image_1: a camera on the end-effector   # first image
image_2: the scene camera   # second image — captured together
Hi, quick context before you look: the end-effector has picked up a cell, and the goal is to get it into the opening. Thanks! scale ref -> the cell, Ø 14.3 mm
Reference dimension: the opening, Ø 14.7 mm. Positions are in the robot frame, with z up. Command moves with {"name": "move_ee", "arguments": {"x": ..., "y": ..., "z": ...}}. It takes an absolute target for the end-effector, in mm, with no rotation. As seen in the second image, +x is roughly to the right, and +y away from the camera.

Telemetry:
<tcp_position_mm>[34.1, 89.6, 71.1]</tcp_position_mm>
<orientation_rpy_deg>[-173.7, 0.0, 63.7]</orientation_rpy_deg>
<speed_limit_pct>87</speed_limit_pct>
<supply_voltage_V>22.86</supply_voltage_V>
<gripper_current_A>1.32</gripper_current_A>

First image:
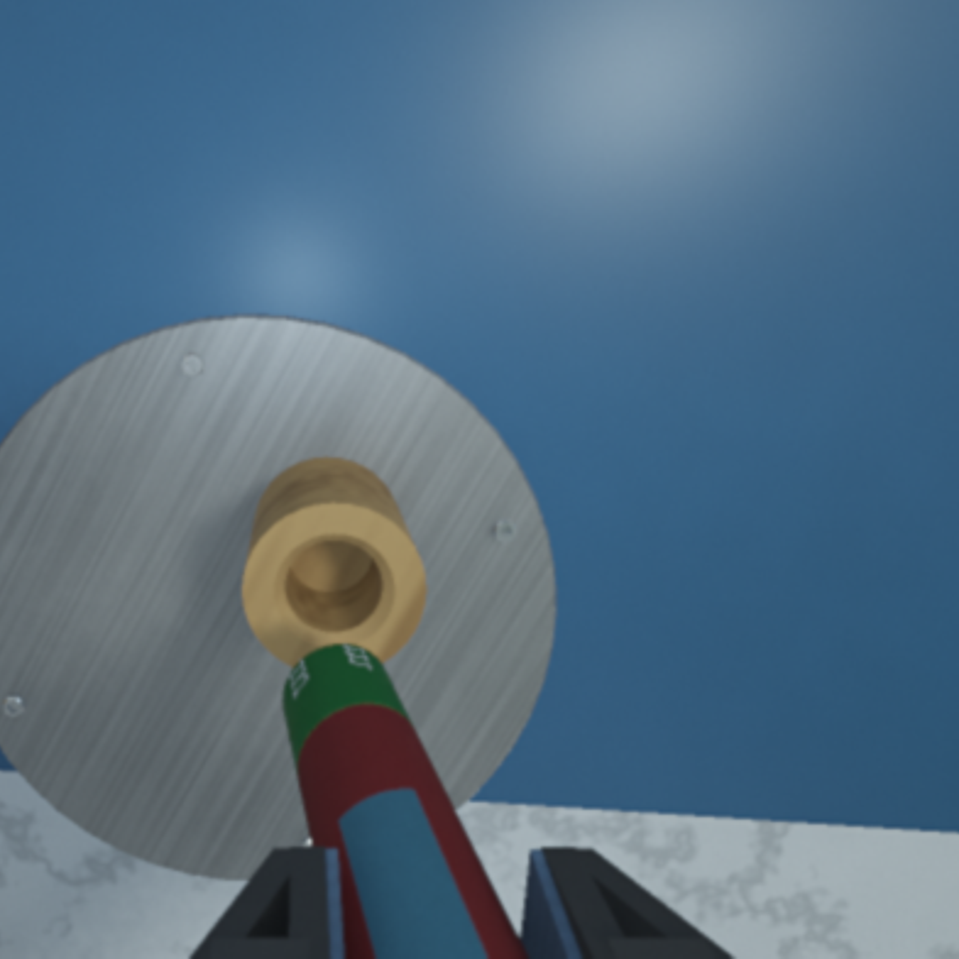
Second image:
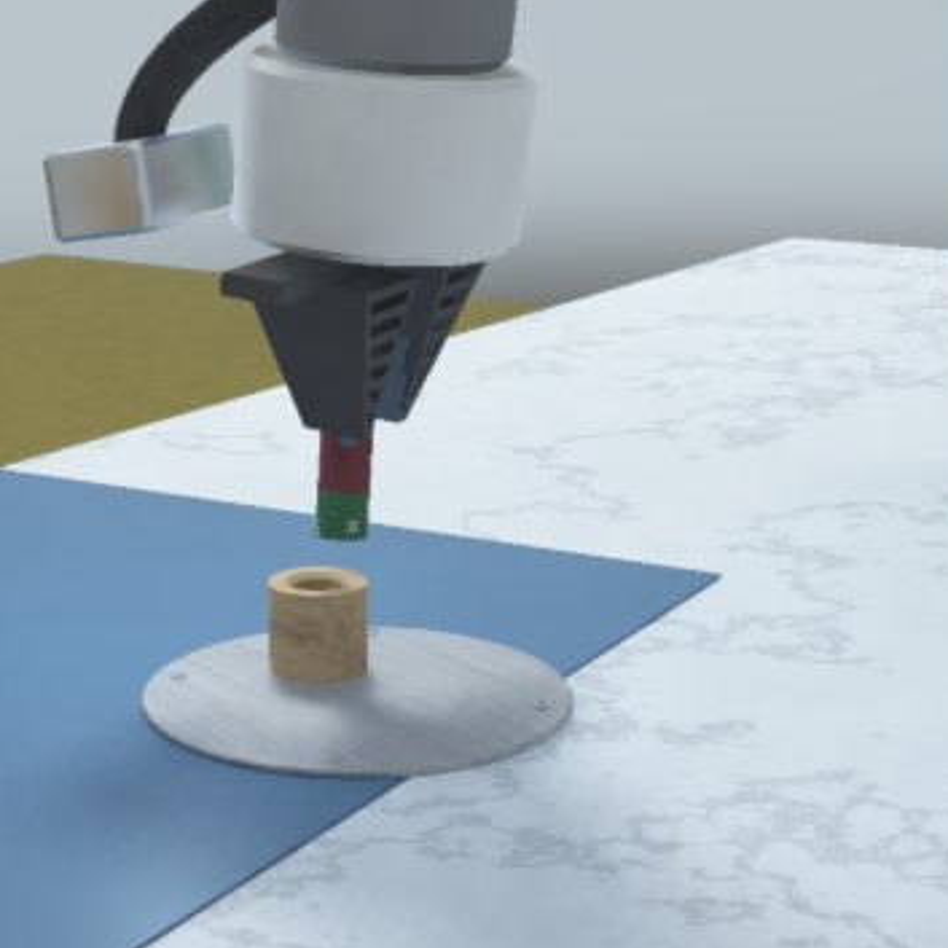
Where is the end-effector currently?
[34.1, 89.6, 71.1]
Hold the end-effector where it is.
{"name": "move_ee", "arguments": {"x": 34.1, "y": 89.6, "z": 71.1}}
